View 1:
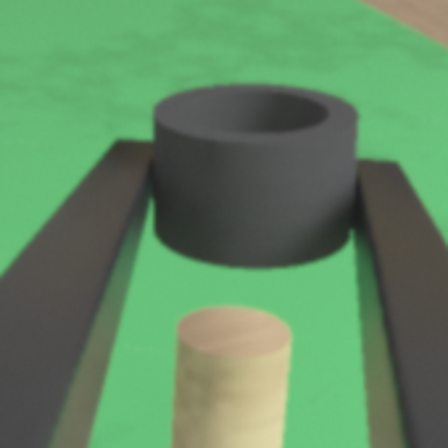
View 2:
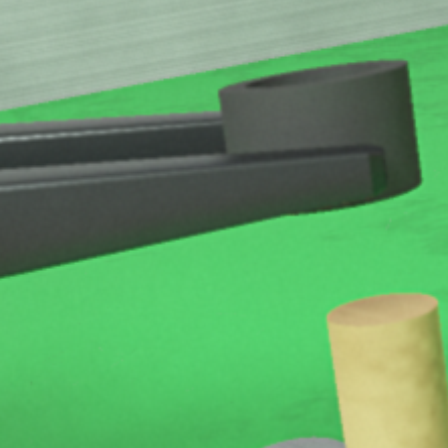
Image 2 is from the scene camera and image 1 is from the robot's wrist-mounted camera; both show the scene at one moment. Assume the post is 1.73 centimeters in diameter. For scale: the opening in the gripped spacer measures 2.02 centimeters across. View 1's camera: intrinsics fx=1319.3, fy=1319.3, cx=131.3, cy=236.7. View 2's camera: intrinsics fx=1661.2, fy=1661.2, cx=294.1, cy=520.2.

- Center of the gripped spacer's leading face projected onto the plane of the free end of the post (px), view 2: [346, 316]
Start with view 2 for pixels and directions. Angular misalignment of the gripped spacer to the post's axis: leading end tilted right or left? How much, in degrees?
0 deg
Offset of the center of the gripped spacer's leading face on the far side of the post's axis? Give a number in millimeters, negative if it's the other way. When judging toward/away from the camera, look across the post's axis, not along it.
-1.2
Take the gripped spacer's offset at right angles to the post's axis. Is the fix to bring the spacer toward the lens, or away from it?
Away from the lens, 1.2 mm.
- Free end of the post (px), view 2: [382, 309]
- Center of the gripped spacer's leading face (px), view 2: [329, 196]
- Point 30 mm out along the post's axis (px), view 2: [355, 114]
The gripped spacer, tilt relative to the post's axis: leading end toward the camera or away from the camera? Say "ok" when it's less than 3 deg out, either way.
ok
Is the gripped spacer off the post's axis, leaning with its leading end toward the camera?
Yes
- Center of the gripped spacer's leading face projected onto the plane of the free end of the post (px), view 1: [242, 348]
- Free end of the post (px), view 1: [233, 331]
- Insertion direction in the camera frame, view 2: [0.15, 0.92, 0.37]
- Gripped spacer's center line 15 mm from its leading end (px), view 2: [315, 94]
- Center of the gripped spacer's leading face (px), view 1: [251, 230]
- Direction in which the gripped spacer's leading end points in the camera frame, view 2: [0.15, 0.93, 0.34]
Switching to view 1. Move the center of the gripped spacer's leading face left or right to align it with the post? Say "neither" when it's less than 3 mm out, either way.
neither
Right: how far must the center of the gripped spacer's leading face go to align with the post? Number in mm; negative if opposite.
-1.6
